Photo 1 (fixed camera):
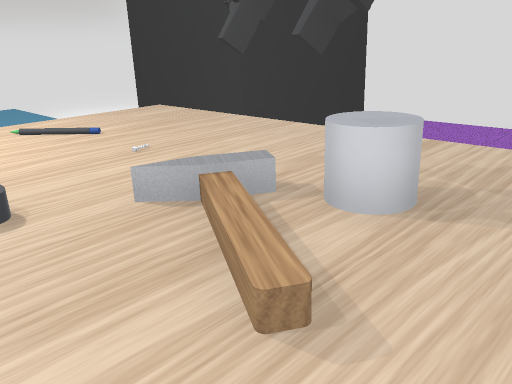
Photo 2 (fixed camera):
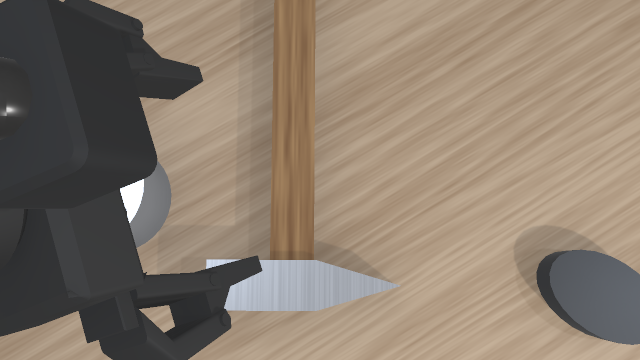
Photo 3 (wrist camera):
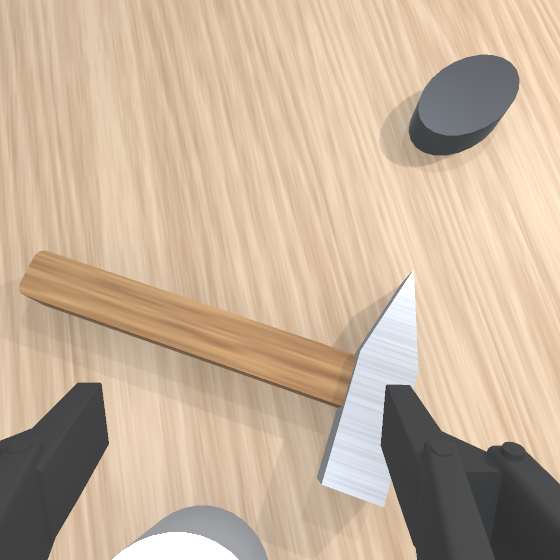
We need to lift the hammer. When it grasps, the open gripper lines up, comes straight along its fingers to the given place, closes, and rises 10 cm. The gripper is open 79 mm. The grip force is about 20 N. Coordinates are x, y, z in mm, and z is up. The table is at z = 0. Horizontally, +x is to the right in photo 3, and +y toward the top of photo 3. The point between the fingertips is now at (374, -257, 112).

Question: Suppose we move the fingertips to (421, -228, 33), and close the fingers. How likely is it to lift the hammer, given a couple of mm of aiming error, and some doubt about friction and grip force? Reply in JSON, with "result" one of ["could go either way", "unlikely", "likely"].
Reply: {"result": "could go either way"}

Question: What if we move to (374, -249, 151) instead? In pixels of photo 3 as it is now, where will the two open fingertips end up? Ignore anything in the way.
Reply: (43, 370) and (419, 372)

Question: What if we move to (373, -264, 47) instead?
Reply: (157, 435) and (348, 436)
